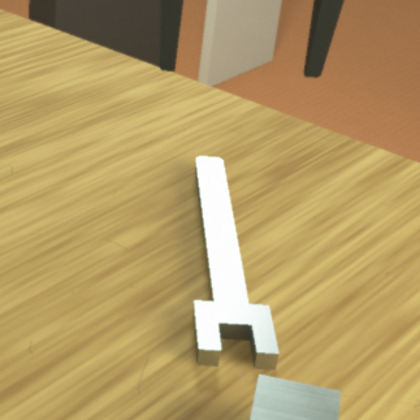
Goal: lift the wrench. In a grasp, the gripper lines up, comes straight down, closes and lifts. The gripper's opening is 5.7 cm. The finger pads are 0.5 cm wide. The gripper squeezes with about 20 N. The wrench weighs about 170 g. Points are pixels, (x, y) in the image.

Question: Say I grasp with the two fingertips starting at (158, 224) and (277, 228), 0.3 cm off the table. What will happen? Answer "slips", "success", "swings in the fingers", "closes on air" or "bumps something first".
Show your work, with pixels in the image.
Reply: Way in: clear.
The fingers overlap it by 0.5 cm from their tips.
Width at the pads: 1.3 cm
Once gripped, the pads press on it head-on.
Weight: about 170 g
Center of mass: (221, 255), 2.8 cm horizontally from the middle of where it's gripped
The pads can hold that.
Answer: success
